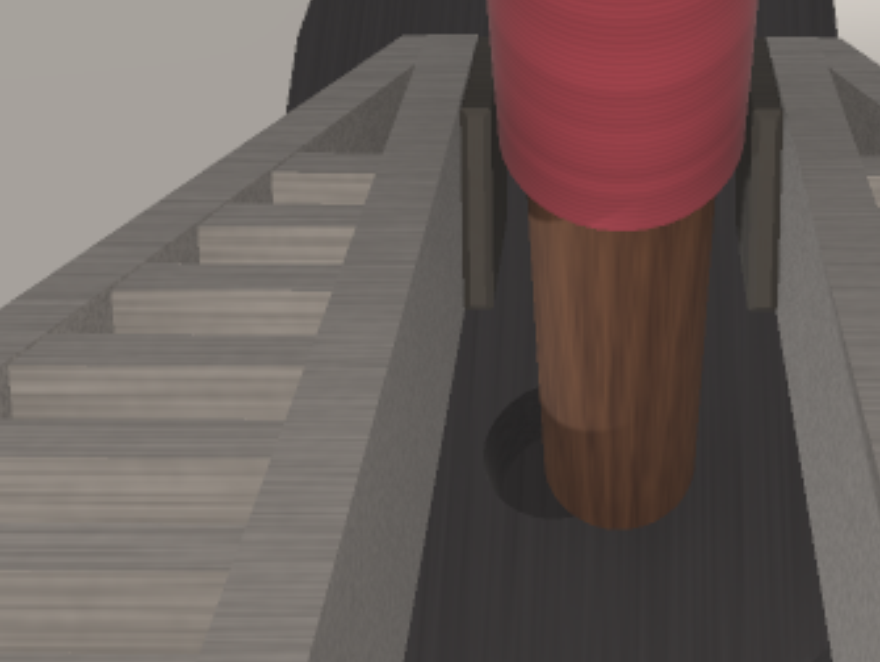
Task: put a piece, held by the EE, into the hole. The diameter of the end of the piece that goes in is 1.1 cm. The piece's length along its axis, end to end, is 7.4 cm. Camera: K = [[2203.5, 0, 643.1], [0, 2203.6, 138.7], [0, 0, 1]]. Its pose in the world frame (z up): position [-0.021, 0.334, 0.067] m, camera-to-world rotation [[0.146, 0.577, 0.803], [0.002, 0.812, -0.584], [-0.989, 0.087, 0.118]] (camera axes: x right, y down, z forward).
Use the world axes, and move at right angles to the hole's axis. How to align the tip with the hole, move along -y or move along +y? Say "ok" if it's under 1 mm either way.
-y
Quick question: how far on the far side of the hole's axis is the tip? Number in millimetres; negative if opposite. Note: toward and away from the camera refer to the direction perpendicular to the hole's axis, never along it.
-3.2
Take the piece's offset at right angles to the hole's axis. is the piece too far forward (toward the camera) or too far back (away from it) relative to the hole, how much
too far forward, 3.2 mm
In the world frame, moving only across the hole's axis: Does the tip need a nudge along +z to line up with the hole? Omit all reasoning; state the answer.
yes
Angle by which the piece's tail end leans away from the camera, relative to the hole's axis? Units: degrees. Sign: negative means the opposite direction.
-10
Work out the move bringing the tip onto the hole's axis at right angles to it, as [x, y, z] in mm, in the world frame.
[0.2, -2.1, 4.5]
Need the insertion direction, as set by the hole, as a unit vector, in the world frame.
[1.00, 0.08, 0.00]
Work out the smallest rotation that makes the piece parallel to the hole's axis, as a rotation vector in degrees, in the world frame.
[-1, 9, 8]
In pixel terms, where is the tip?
[619, 458]
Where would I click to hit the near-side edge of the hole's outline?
[581, 514]
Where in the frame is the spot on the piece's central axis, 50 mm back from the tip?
[622, 72]
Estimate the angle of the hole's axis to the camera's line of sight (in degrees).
34°
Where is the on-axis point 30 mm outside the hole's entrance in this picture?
[479, 196]
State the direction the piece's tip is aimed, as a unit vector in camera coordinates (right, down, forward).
[-0.01, 0.53, 0.85]
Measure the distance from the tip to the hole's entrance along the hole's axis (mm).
1.3 mm
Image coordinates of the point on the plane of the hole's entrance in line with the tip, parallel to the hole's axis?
[622, 468]
